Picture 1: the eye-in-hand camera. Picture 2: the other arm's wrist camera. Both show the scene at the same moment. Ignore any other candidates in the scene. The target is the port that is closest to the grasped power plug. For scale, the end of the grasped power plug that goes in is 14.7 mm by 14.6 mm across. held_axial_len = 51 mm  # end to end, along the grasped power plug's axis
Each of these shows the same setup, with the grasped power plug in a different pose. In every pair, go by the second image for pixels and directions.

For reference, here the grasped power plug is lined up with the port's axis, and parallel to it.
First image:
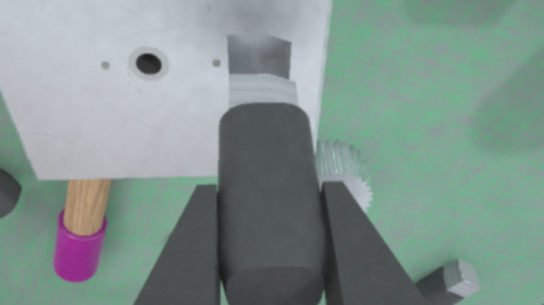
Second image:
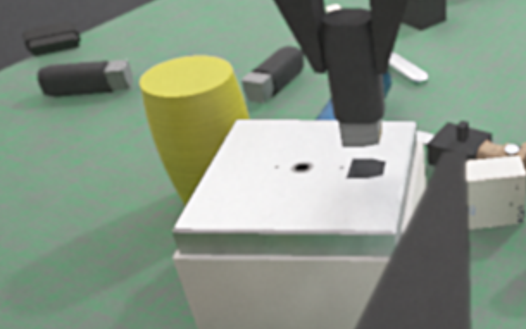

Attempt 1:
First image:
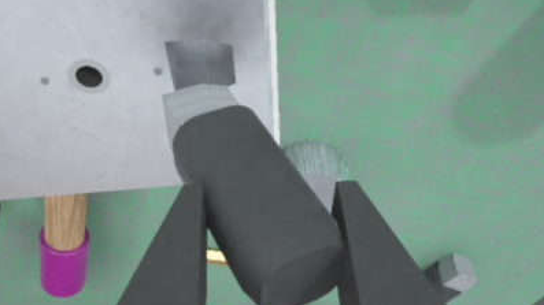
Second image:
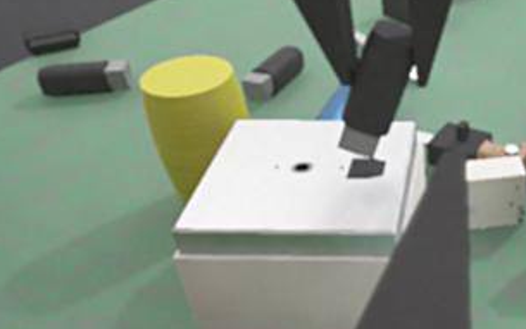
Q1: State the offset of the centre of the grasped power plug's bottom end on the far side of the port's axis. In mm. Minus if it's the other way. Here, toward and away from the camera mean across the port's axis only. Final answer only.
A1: -2
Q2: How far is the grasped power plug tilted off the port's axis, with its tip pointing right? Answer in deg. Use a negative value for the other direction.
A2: -21
